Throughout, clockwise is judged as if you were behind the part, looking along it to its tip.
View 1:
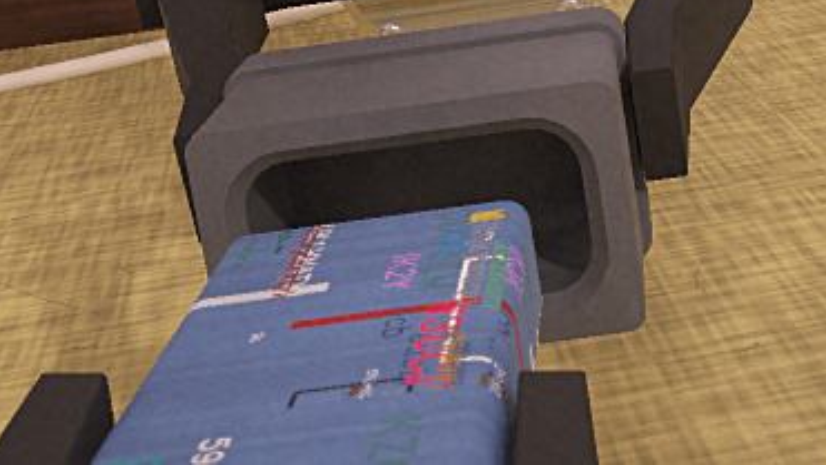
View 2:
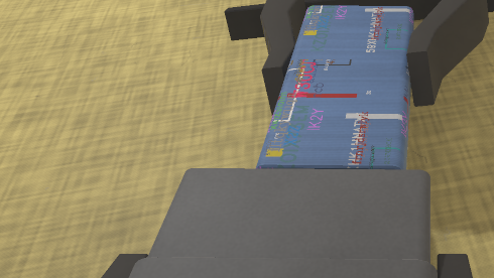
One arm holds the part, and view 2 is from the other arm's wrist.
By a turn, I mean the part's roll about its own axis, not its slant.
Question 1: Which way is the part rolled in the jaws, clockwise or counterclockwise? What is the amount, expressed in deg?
8° counterclockwise
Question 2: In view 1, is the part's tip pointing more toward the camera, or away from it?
away
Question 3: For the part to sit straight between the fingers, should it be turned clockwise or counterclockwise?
clockwise
